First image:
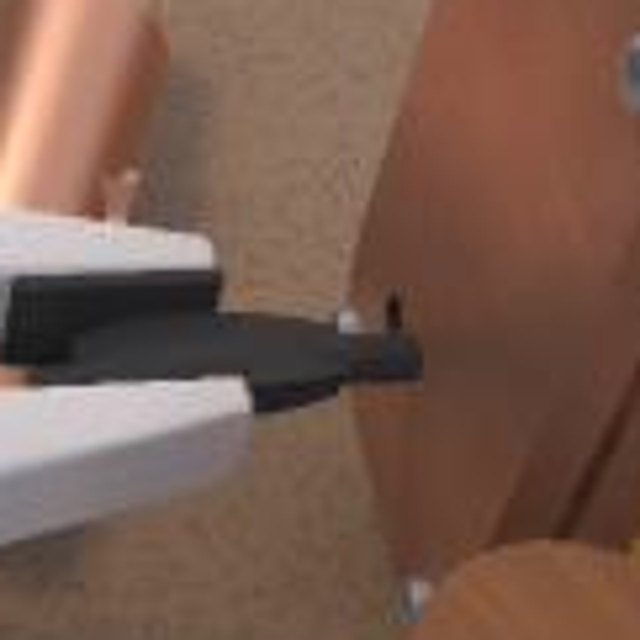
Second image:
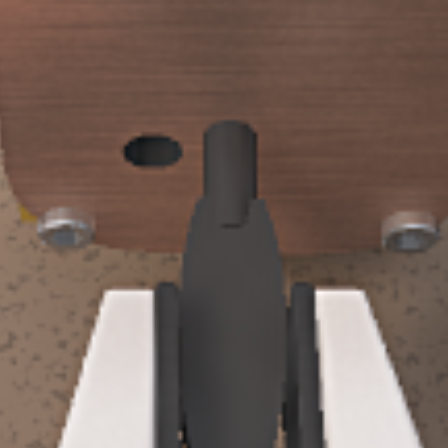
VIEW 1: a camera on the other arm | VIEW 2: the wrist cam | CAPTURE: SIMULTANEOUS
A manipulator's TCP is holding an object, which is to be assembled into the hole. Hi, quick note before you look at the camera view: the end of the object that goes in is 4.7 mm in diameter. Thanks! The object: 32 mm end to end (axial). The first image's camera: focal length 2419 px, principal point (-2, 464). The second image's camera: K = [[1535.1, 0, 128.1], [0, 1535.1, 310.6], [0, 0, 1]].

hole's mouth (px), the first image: (394, 320)
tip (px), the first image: (415, 356)
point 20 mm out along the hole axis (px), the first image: (191, 329)
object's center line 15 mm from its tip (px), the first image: (258, 363)
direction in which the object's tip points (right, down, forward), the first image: [0.99, -0.05, 0.11]
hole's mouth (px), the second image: (152, 151)
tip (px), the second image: (229, 134)
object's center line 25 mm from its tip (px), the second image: (230, 395)
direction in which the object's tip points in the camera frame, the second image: [0.03, -0.89, 0.45]
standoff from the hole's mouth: 0 mm
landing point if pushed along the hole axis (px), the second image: (229, 132)
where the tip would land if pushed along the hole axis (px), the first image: (417, 356)
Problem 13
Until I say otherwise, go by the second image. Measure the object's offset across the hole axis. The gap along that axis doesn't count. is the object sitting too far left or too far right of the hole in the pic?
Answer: too far right
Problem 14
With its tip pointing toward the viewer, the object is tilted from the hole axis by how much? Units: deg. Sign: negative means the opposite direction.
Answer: +1
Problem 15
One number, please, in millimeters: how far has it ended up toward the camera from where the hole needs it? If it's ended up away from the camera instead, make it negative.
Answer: +3 mm
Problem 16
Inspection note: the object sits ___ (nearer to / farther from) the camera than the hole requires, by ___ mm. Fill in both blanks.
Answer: Nearer to, 3 mm
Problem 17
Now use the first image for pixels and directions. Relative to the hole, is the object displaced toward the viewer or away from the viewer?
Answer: Toward the viewer
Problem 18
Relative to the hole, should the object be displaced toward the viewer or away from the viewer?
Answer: Away from the viewer
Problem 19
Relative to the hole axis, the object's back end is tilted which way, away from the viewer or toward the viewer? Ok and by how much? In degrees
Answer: away, 2°
